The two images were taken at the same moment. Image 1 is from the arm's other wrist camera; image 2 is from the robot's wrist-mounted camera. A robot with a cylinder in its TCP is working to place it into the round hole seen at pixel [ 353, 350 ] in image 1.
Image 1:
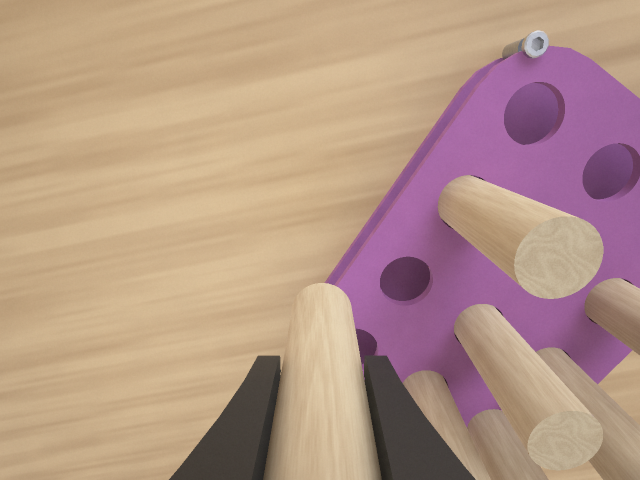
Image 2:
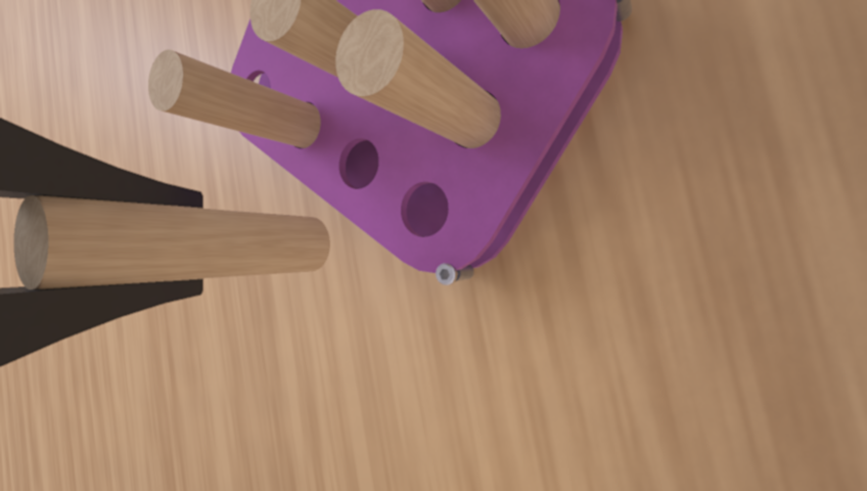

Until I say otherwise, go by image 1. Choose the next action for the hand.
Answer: Tilt the cylinder's back end 2.4° away from the camera, pivoting on its tip. Move the cylinder 8 mm right and 25 mm away from the camera. Then slide it straight in.
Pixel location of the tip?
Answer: (321, 311)
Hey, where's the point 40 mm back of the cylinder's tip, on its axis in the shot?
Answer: (322, 420)
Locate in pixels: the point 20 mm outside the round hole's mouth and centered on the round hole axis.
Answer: (358, 391)
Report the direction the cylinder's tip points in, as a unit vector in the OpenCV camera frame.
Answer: [0.00, -0.27, 0.96]
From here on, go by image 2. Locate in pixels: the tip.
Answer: (310, 244)
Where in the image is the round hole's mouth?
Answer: (423, 209)
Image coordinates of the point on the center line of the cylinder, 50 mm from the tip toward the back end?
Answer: (96, 242)
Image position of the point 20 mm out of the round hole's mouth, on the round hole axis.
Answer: (383, 203)
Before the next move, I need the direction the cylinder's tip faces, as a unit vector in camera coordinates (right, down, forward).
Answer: [0.52, 0.00, 0.85]
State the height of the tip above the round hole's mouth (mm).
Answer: 20 mm
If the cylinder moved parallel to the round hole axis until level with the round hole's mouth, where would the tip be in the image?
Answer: (356, 244)
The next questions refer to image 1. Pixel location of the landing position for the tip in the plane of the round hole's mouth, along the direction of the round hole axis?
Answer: (321, 279)
